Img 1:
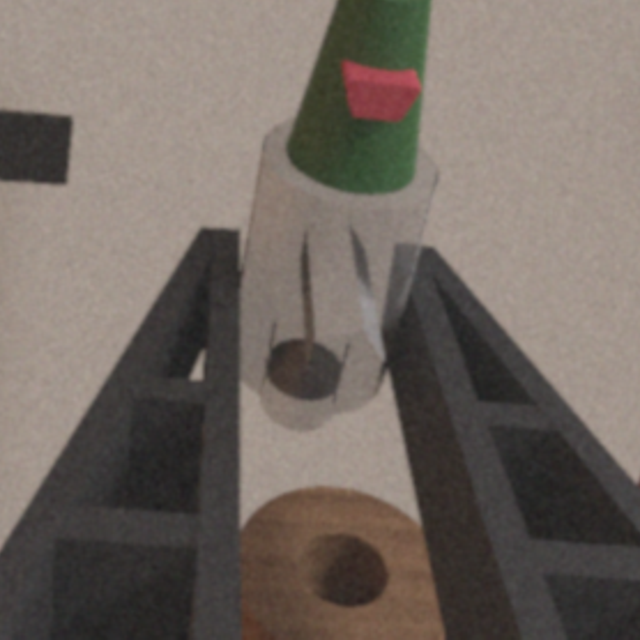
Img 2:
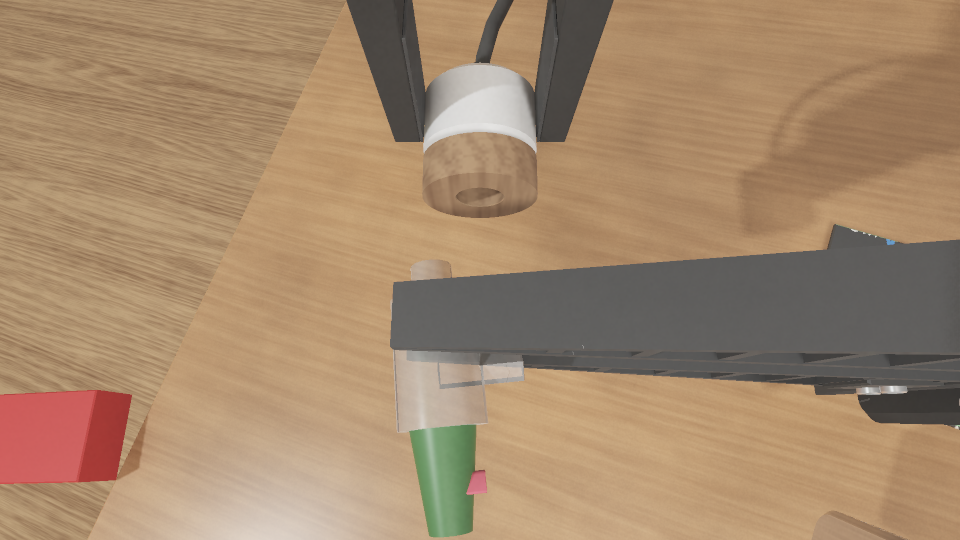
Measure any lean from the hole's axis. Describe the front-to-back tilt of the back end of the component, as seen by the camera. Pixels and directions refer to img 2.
Leaning toward the camera

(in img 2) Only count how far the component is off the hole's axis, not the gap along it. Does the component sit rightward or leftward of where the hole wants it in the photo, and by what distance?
Leftward, 10 mm

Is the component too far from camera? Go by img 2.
Yes

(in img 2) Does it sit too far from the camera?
Yes.

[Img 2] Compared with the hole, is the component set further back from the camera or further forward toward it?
Further back

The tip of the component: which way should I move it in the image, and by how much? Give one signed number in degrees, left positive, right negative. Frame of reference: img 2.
-5.5°
